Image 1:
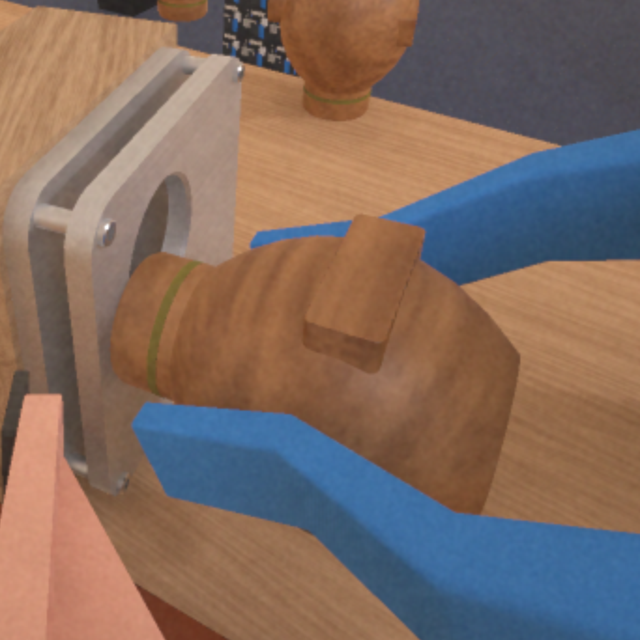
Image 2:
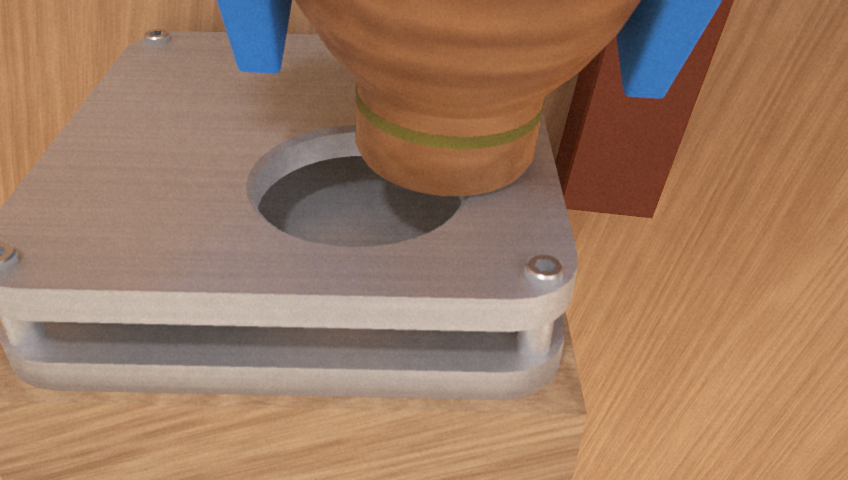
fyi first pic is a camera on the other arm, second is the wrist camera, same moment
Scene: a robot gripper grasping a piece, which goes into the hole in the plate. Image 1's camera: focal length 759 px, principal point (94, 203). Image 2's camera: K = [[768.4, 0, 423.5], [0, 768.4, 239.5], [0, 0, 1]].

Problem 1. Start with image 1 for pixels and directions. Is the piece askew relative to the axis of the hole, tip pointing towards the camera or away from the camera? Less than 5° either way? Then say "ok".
ok

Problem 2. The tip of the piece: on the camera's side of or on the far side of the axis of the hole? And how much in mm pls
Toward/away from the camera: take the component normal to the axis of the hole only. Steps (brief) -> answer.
Image 1: tip at (141, 315), hole at (162, 247)
Image 2: tip at (444, 147), hole at (359, 178)
Let g be the gap along the axis, d the offset away from image 1's camera, and s the offset downward in image 1
s ≈ 16.4 mm
In image 1 it looks -0.7 mm out along the axis: 0.95 g + 0.32 d - 0.02 s = -0.7
In image 2 it looks 14.8 mm across the axis (right is positive): -0.66 d + 0.75 s = 14.8
Solving: g = 0.9 mm, d = -3.8 mm
Answer: 3.8 mm to the camera's side

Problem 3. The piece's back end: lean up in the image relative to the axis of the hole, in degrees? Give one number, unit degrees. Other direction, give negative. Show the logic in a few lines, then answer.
Tip at (141, 315)
50 mm back along its center line: (365, 389)
If it were straight, that would be at (367, 385)
The difference has a component of 3.9 px down in the image
At about 5.04 px/mm, that's 3.9 / 5.04 = 0.8 mm
Its back end leans asin(0.8 / 50) = 1° that way, so its tip points up in the image
Answer: -1
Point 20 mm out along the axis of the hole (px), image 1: (244, 269)
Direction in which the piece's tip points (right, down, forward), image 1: [-0.86, -0.23, 0.46]
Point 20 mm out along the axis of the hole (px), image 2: (356, 65)
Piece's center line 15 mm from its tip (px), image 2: (452, 68)
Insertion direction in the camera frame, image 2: [-0.02, 0.80, 0.60]
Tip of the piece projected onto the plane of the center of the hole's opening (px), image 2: (444, 151)
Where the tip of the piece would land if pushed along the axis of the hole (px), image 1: (138, 314)

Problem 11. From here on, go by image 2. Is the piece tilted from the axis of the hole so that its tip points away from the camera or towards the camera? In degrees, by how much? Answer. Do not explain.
1° away
